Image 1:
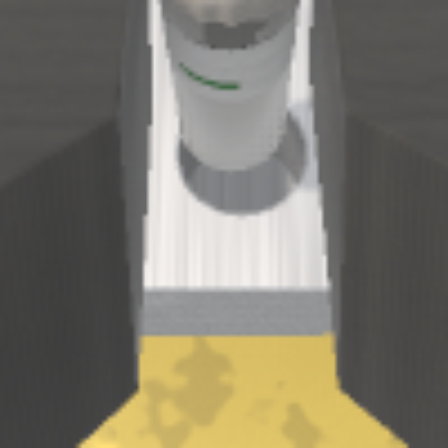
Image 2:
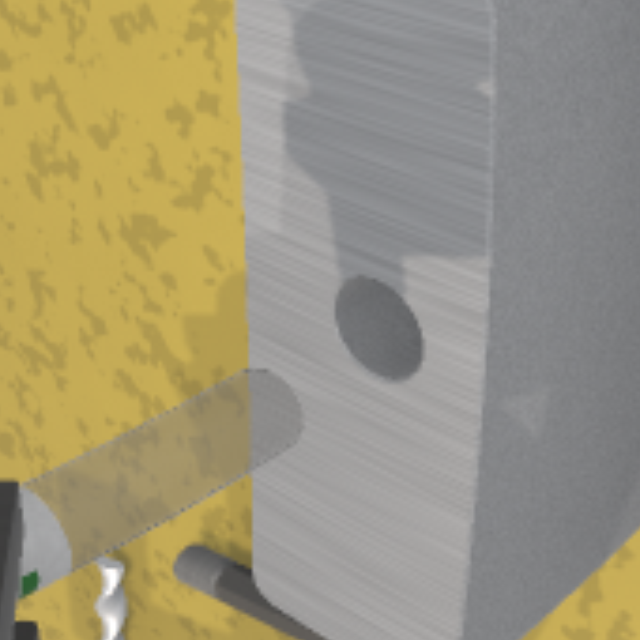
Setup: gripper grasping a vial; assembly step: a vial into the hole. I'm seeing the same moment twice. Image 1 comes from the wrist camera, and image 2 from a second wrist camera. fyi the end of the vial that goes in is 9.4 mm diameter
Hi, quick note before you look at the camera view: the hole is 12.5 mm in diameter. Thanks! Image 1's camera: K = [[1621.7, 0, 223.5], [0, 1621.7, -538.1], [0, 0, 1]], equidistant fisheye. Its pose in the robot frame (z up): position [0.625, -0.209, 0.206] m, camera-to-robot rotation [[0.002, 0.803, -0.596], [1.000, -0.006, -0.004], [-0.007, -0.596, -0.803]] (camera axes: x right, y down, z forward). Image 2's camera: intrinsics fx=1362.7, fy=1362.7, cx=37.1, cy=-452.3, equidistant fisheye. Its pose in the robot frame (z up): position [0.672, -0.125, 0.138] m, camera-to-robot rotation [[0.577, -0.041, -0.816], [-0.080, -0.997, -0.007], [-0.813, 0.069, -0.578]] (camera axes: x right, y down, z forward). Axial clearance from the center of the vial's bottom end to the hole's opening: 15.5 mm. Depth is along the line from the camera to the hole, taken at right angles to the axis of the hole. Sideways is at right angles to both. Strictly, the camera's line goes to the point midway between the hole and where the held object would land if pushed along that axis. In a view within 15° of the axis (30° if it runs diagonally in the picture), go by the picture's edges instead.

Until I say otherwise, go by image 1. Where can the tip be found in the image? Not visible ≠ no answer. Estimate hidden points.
(232, 123)
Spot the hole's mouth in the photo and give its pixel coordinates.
(242, 152)
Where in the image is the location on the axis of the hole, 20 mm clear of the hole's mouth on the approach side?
(243, 104)
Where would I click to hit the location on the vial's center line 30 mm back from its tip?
(230, 31)
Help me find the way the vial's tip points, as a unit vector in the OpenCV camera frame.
[0.01, 0.59, 0.80]
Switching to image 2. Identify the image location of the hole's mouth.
(375, 330)
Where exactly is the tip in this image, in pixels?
(272, 405)
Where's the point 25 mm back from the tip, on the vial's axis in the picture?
(65, 519)
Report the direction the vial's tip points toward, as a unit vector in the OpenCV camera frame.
[0.81, -0.07, 0.58]
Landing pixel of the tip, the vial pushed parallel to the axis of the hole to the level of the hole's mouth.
(380, 339)
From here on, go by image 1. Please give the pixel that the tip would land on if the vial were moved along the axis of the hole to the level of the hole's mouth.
(232, 158)
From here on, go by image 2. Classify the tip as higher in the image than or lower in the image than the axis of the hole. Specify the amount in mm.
Lower, 1 mm
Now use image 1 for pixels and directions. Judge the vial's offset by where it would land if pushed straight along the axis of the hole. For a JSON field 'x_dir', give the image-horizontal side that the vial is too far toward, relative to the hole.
left
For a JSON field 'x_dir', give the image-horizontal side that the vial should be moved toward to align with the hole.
right
